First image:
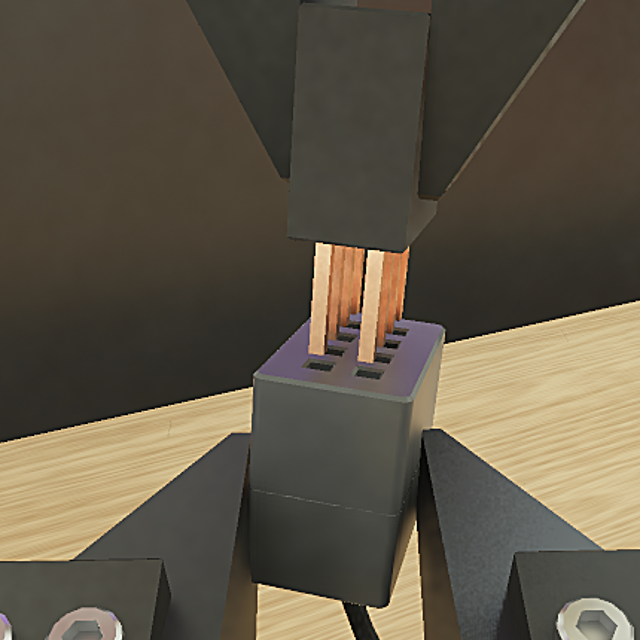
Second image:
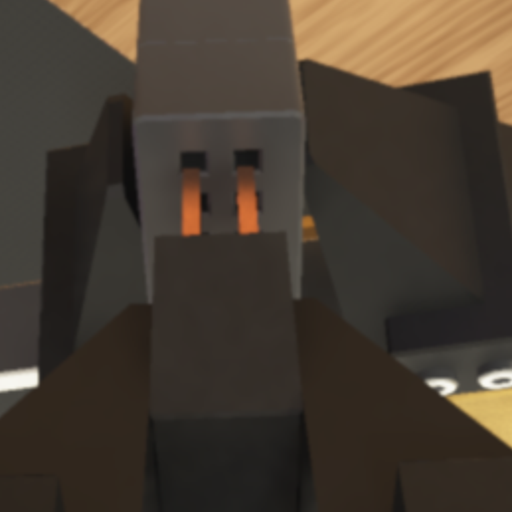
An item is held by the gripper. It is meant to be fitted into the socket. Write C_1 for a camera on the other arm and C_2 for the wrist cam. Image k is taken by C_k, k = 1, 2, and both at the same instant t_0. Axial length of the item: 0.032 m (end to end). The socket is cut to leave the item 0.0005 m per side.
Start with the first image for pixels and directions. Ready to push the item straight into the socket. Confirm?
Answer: Yes. It's lined up and straight, so guide it straight in.
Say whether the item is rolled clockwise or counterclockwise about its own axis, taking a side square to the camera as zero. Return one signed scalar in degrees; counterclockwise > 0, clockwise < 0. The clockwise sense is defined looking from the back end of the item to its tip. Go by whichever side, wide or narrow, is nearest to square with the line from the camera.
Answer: -11
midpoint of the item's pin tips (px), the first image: (358, 334)
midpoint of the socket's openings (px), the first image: (359, 346)
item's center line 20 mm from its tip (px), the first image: (375, 141)
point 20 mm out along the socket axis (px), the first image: (377, 156)
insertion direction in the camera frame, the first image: [-0.08, 0.91, 0.40]
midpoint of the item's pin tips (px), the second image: (220, 234)
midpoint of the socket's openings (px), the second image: (222, 224)
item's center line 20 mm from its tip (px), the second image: (225, 390)
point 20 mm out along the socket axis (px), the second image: (227, 375)
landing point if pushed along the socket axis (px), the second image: (220, 225)
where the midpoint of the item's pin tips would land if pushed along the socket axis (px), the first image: (357, 346)
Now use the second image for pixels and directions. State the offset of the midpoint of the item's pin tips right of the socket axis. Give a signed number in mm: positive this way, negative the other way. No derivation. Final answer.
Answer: -0.2
